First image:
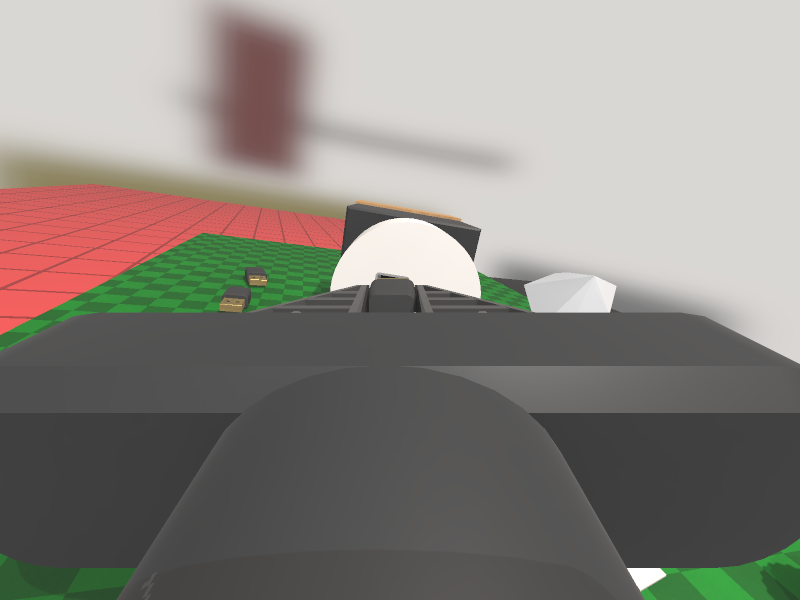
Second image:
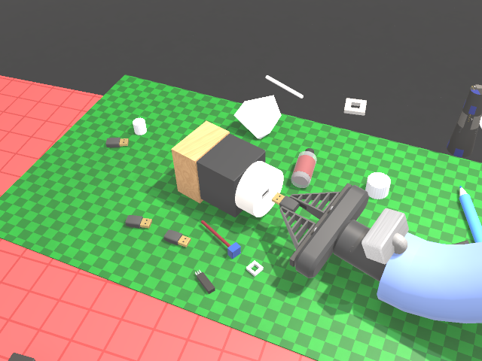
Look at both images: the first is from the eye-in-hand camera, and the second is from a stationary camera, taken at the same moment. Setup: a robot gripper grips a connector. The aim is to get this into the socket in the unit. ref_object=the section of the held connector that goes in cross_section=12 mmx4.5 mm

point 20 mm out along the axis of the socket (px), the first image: (392, 295)
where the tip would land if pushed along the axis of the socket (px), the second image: (265, 191)
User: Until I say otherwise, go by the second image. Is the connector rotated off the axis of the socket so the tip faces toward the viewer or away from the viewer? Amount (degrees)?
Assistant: away, 1°
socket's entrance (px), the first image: (391, 282)
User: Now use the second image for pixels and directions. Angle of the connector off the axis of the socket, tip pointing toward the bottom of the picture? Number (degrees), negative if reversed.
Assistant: -1
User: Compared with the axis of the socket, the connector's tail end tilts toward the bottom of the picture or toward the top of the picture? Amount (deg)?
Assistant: down, 1°
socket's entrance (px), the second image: (265, 193)
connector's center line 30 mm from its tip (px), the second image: (295, 208)
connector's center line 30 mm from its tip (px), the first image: (391, 307)
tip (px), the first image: (393, 283)
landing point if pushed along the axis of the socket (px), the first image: (392, 275)
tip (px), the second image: (274, 196)
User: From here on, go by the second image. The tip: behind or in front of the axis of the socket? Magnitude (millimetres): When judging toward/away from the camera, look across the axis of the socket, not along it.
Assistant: in front, 2.4 mm
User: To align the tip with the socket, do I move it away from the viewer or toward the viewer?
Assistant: away
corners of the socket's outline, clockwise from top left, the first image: (377, 274), (407, 279), (405, 290), (376, 285)
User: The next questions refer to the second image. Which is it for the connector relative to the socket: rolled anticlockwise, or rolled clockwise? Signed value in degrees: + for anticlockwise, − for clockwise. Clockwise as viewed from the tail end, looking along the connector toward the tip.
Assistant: +10
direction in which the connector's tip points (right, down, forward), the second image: [-0.78, -0.42, 0.46]
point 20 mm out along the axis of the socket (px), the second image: (279, 200)
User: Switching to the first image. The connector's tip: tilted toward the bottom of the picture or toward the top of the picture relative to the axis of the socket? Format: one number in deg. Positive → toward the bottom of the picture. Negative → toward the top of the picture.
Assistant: 0
